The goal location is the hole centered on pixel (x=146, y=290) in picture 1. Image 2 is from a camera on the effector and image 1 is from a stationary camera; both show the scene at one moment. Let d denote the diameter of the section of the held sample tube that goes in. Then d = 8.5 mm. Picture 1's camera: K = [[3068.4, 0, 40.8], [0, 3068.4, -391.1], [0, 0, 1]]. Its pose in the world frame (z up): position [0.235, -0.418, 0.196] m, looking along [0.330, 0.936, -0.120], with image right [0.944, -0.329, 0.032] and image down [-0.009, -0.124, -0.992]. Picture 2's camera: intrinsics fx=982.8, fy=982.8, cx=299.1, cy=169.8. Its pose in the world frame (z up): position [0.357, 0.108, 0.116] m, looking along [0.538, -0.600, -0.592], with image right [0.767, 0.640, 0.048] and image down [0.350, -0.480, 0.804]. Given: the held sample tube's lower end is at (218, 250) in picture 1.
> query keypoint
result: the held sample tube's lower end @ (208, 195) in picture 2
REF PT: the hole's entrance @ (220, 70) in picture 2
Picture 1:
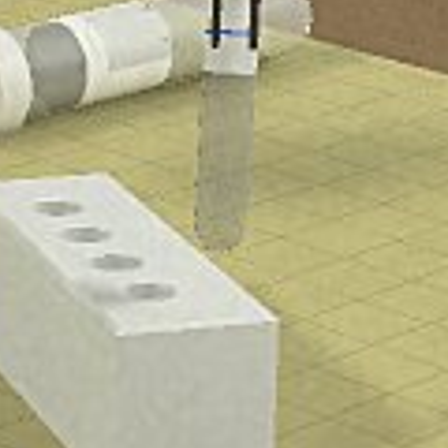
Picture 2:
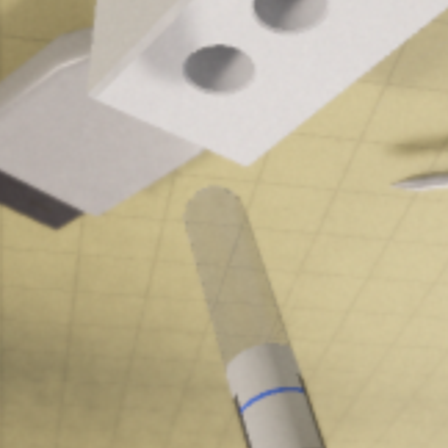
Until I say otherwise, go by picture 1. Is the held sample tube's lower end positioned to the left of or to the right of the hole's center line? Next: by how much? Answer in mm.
11.3 mm right

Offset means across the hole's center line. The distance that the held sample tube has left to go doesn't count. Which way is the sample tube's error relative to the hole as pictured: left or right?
Right

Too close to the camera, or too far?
Too close.

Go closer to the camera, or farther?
Farther.

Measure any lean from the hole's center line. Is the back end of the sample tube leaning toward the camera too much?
No

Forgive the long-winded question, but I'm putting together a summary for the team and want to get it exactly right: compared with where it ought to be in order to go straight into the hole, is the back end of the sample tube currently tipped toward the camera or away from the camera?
Away
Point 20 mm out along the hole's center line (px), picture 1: (150, 171)
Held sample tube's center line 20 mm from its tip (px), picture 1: (226, 123)
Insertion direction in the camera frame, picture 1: [-0.03, 0.99, 0.12]
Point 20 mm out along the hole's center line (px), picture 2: (220, 193)
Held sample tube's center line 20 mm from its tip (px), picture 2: (244, 310)
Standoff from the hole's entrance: 10.3 mm
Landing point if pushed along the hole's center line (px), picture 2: (208, 137)
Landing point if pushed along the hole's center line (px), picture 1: (216, 312)

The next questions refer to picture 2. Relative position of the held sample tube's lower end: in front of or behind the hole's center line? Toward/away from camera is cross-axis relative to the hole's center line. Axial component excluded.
Behind

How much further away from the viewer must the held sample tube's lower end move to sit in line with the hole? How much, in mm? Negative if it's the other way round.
-14.3
